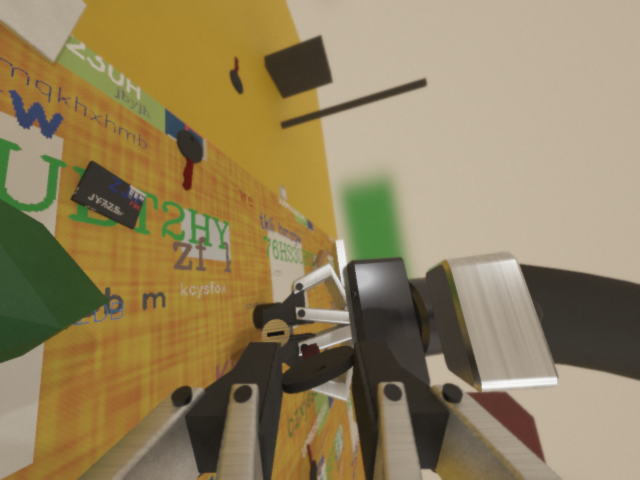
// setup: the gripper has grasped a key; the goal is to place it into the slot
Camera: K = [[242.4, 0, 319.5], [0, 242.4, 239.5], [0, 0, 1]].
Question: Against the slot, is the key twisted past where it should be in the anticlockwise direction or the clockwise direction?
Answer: anticlockwise

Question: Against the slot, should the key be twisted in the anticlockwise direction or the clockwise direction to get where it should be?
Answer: clockwise

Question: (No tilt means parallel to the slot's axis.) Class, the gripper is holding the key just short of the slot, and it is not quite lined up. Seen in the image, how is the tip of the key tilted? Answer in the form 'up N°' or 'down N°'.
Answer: up 3°

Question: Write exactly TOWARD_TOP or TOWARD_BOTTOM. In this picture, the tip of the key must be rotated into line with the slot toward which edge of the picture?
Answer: TOWARD_BOTTOM

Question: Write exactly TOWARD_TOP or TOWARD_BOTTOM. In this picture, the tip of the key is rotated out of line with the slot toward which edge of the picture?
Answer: TOWARD_TOP

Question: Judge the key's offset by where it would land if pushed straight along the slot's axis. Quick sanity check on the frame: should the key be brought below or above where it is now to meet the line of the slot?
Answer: Above

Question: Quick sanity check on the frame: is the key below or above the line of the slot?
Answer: Below

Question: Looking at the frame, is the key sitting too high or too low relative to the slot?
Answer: Too low

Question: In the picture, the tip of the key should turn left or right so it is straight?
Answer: right

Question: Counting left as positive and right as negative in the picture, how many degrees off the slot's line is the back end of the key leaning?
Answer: -4°

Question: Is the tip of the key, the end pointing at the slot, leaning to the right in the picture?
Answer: No

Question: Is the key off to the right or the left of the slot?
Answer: It's off to the right.

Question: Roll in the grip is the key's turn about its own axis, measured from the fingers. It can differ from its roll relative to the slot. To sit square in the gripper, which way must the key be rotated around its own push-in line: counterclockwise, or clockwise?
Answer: It must be rotated clockwise, by 21 degrees.

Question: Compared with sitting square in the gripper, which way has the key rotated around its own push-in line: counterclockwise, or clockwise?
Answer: It has rotated counterclockwise, by 21 degrees.

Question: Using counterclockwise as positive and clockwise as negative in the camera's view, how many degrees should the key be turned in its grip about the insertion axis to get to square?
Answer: -21°
